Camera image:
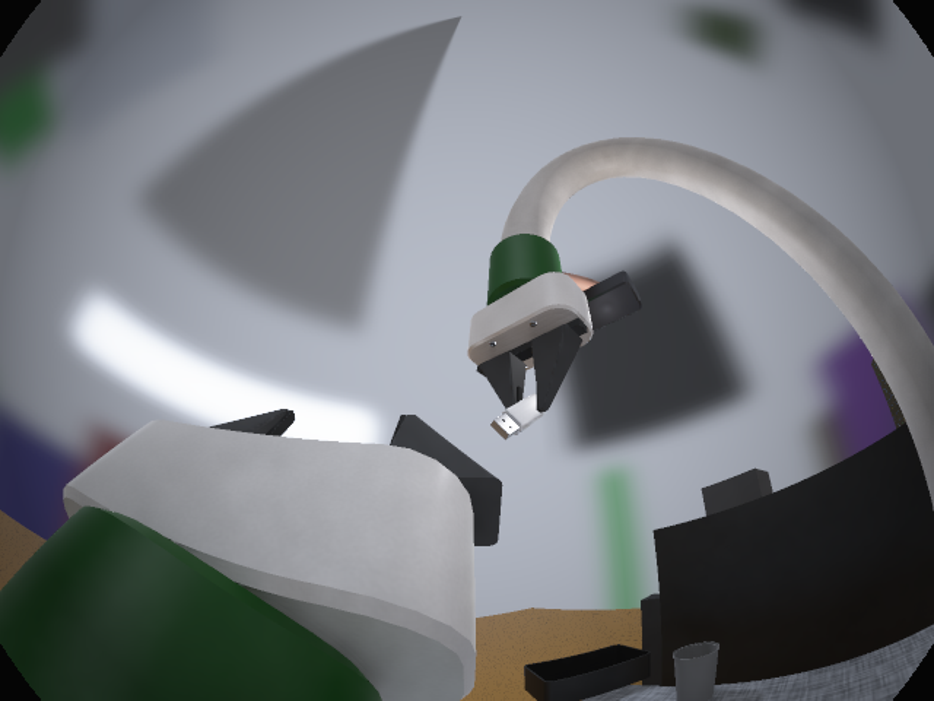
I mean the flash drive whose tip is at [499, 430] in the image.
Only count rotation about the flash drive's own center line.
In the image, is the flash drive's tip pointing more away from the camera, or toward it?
Toward
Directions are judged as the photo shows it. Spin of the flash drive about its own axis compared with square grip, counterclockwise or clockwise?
Counterclockwise
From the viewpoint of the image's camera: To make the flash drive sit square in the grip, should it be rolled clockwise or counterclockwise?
Clockwise
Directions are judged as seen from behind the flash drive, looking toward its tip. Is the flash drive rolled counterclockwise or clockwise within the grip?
Clockwise
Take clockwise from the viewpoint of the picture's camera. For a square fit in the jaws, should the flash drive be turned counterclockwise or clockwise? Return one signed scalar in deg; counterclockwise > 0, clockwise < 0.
-28
